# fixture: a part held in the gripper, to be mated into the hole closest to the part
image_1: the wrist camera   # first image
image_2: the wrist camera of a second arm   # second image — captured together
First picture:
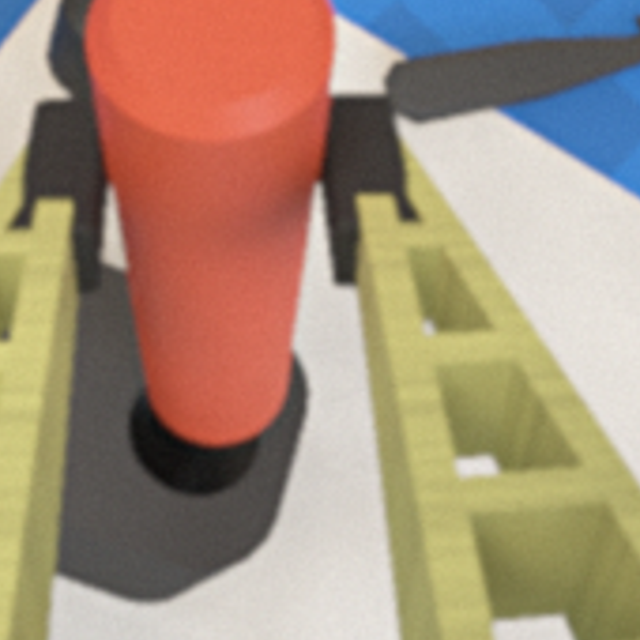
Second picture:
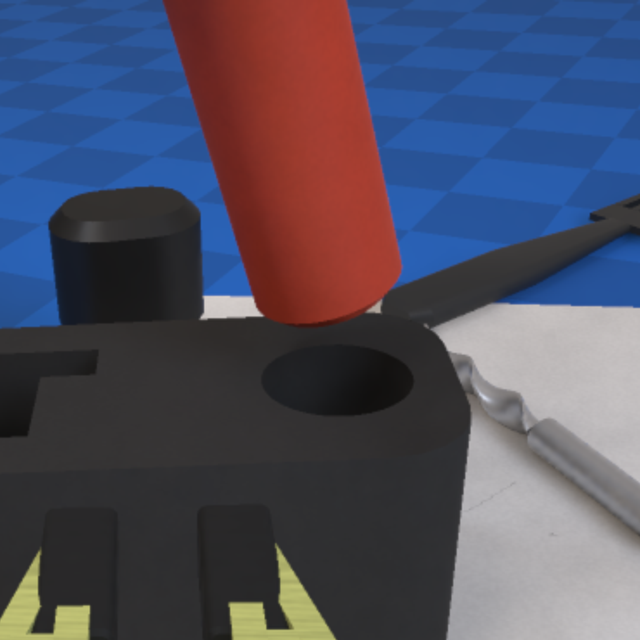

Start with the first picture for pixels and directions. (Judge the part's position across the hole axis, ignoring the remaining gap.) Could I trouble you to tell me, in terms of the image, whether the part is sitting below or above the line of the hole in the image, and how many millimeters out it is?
Above, 5 mm

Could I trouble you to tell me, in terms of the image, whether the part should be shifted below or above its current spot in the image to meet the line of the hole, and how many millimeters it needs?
Below, 5 mm

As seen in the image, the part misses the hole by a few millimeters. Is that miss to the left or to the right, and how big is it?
To the right, 1 mm

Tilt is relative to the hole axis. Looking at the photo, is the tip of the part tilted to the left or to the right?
To the right.
